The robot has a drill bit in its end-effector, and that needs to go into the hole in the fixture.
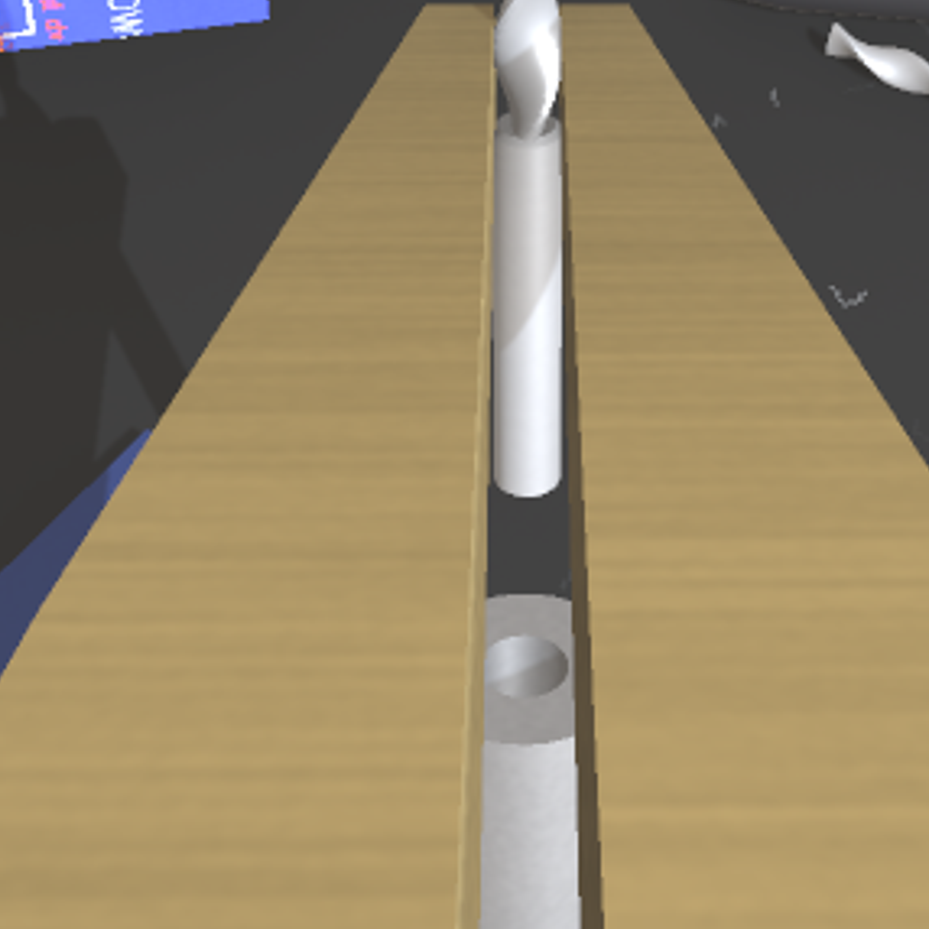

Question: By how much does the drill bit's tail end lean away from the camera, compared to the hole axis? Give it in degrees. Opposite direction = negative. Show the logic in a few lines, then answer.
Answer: If it were straight, the drill bit would be seen about 53° from end-on
It's seen about 51° from end-on
Its tail end leans 53 - 51 = 2° toward the camera, so its leading end points away from the camera
Final answer: -2
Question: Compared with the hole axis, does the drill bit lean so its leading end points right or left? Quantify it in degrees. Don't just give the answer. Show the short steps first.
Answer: Leading end at [527, 480]
30 mm back along its center line: [527, 51]
If it were straight, that would be at [525, 40]
The difference has a component of 1.4 px right
At about 18.05 px/mm, that's 1.4 / 18.05 = 0.1 mm
Its tail end leans asin(0.1 / 30) = 0° that way
Final answer: 0°
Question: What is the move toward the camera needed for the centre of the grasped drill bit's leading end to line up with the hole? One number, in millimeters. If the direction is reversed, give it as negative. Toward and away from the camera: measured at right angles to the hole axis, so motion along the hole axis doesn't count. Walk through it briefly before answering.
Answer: Leading end at [527, 480], hole at [524, 666]
Gap along the axis ≈ 9.1 mm
Pushed straight in, it lands at [527, 597]
Its miss has a component of 68.3 px away from the camera
Scale that way ≈ 10.94 px/mm
Offset = 68.3 / 10.94 = 6.2 mm
Final answer: 6.2
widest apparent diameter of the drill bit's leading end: 52 px
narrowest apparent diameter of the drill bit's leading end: 34 px
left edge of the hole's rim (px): [479, 666]
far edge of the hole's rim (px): [524, 635]
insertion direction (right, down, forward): [0.00, 0.90, 0.43]
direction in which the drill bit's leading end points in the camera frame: [0.00, 0.89, 0.47]
